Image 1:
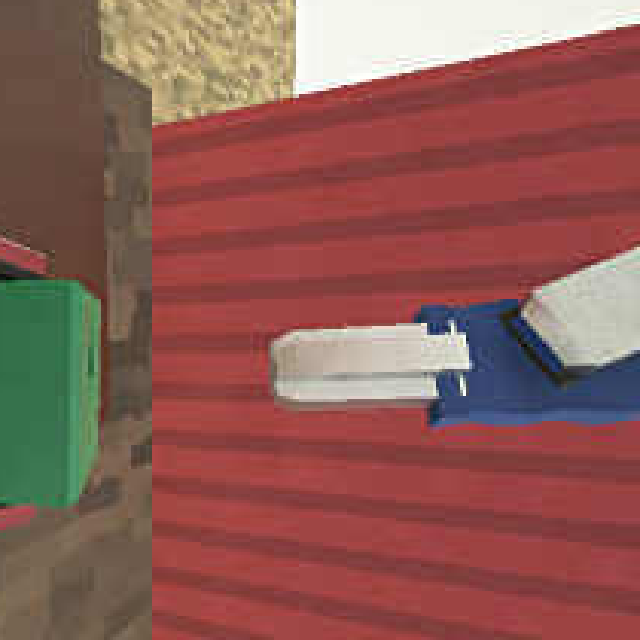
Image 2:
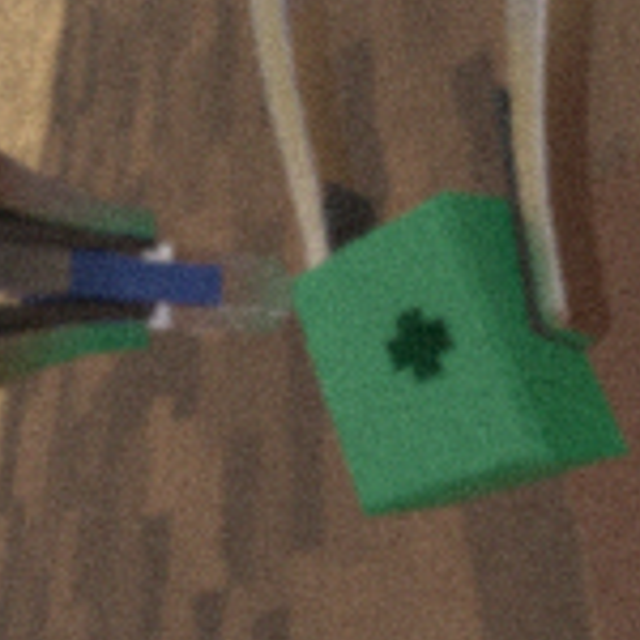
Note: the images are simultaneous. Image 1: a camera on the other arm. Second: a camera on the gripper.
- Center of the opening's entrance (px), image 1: (91, 361)
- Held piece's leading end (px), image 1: (272, 372)
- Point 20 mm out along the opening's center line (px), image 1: (232, 362)
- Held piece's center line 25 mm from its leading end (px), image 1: (495, 362)
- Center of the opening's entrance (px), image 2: (417, 344)
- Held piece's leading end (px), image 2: (272, 296)
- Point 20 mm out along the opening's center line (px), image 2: (318, 344)
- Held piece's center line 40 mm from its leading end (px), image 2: (26, 274)
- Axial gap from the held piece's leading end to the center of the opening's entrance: 24.4 mm
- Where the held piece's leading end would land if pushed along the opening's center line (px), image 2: (394, 301)
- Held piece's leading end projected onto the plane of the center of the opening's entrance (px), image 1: (87, 370)
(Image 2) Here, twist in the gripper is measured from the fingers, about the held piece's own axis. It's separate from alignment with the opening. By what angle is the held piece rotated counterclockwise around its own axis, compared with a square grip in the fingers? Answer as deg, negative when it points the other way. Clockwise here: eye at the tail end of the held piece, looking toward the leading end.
3.8
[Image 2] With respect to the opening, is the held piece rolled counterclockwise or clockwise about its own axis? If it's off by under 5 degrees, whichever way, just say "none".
Clockwise
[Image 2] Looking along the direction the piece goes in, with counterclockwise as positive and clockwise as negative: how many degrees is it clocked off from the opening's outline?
-22.6°
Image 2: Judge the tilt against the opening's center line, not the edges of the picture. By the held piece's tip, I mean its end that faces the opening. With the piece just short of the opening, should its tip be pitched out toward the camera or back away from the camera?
Out toward the camera
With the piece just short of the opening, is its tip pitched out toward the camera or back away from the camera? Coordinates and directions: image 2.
Back away from the camera
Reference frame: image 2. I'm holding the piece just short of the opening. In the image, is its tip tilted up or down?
Down
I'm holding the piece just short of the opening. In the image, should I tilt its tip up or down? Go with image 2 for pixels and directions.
Up
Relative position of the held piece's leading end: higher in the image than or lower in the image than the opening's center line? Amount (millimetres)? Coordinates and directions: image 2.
Higher, 6.1 mm
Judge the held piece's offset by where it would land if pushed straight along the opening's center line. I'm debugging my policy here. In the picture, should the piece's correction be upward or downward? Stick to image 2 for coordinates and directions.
Downward
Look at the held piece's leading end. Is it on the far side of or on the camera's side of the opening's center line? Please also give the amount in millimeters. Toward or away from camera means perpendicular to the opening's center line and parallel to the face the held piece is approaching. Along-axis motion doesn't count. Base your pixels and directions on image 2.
Far side, 3.8 mm
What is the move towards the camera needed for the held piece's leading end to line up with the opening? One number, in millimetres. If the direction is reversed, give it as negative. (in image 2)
3.8
